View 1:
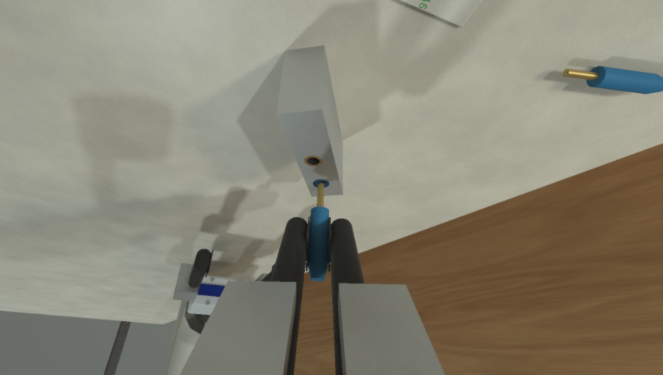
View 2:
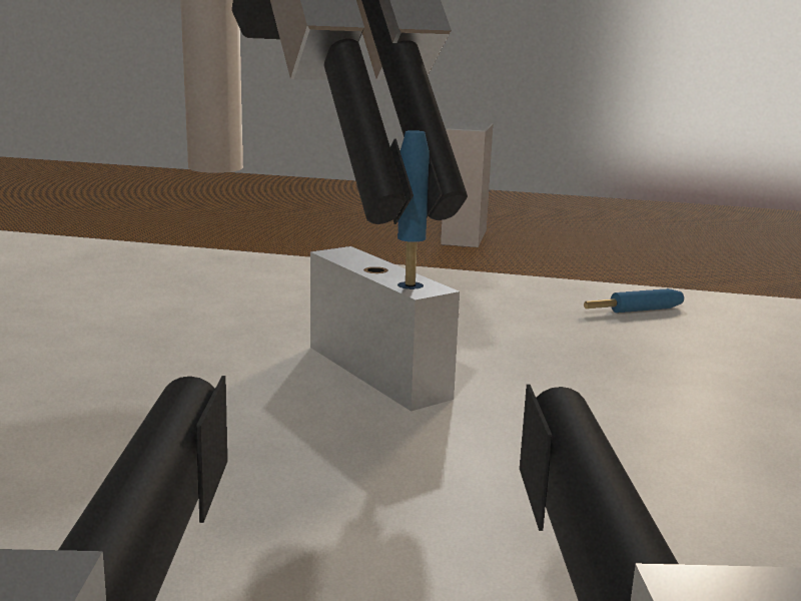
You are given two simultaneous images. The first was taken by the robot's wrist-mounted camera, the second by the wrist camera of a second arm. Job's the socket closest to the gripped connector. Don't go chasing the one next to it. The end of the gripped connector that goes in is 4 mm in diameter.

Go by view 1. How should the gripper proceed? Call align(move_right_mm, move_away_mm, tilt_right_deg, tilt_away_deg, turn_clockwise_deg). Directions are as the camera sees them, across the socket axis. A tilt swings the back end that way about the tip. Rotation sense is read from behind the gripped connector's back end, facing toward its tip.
align(0.1, 0.1, 0, 0, 0)
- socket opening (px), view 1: (321, 183)
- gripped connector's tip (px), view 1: (320, 183)
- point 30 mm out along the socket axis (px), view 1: (319, 230)
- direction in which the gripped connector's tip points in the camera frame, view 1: [0.02, -0.86, 0.51]
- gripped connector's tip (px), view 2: (410, 284)
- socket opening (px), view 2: (410, 285)
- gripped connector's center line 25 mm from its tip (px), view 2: (412, 220)
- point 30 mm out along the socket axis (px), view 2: (413, 207)
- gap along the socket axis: 0.2 mm
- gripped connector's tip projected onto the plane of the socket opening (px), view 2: (410, 285)
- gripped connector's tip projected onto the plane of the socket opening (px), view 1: (320, 183)
